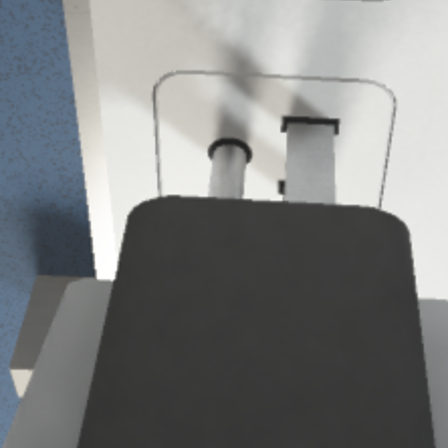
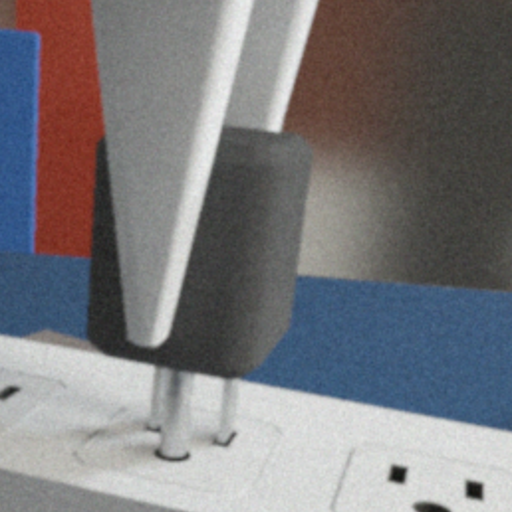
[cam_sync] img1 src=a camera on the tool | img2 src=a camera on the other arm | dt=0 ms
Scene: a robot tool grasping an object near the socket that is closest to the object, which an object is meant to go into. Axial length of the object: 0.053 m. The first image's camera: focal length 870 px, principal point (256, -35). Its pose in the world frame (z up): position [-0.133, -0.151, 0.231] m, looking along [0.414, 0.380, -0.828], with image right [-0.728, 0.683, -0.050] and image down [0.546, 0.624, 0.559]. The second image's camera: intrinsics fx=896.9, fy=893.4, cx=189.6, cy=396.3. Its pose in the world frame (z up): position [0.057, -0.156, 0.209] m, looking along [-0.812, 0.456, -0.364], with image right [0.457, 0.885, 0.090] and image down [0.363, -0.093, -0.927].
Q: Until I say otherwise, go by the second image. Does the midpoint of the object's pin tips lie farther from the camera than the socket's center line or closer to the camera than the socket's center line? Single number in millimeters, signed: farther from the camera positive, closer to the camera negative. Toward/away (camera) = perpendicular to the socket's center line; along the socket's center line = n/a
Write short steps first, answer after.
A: The second image: leading end at (182, 440), socket at (182, 441)
The first image: leading end at (271, 156), socket at (271, 155)
Let g be the gap along the axis, d the offset away from the second image's camera, and s the offset to the right in the second image
s ≈ 0.0 mm
In the second image it looks 0.1 mm out along the axis: 0.91 g + 0.41 d = 0.1
In the first image it looks 0.0 mm across the axis (right is positive): 0.96 d + 0.27 s = 0.0
Solving: g = 0.1 mm, d = 0.0 mm
So: 0.0
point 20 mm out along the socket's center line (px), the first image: (265, 275)
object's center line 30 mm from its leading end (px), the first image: (261, 352)
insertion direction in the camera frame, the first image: [0.05, -0.56, 0.83]
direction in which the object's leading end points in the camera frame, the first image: [0.05, -0.56, 0.83]
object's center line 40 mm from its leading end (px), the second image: (204, 213)
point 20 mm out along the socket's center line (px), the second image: (193, 333)
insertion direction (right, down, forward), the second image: [-0.09, 0.93, 0.36]
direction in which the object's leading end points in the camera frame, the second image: [-0.09, 0.93, 0.36]
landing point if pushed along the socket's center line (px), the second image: (182, 441)
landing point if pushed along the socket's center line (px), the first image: (271, 155)
